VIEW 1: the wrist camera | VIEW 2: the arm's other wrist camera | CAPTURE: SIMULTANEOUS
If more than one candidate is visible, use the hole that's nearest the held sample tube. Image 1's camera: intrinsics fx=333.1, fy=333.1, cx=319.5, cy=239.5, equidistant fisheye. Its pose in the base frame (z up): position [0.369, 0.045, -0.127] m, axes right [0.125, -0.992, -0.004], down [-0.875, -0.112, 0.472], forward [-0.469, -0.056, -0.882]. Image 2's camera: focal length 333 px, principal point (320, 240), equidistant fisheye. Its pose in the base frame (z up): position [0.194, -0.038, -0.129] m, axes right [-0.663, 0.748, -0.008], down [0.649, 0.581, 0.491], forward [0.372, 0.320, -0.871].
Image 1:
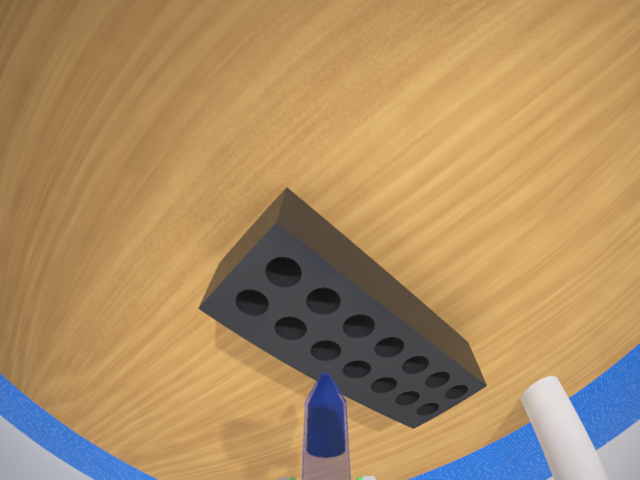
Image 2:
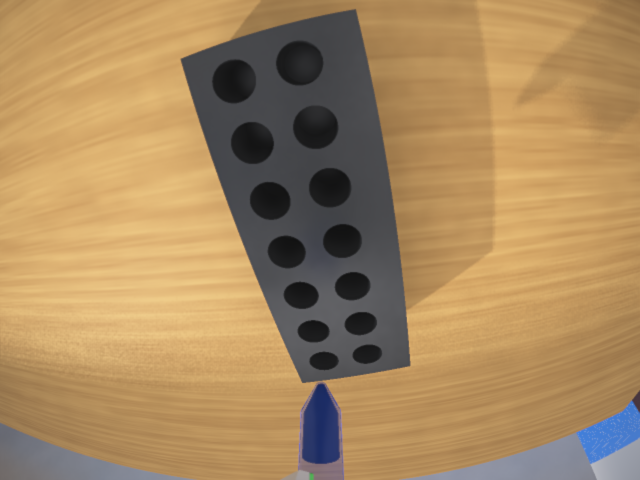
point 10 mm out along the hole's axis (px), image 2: (313, 347)
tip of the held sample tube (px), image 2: (320, 384)
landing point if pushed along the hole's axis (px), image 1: (324, 314)
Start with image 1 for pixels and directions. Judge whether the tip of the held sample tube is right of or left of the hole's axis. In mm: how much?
0 mm
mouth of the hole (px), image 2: (313, 331)
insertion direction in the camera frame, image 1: [0.00, -0.47, 0.88]
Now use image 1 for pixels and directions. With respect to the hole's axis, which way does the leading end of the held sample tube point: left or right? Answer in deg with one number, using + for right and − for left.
0
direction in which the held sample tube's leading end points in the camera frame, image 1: [0.00, -0.48, 0.88]
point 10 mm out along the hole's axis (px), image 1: (323, 316)
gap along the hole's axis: 35 mm
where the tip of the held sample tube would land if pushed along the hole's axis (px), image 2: (321, 322)
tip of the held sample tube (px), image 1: (325, 375)
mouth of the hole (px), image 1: (323, 301)
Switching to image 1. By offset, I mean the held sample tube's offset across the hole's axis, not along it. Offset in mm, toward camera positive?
-7 mm
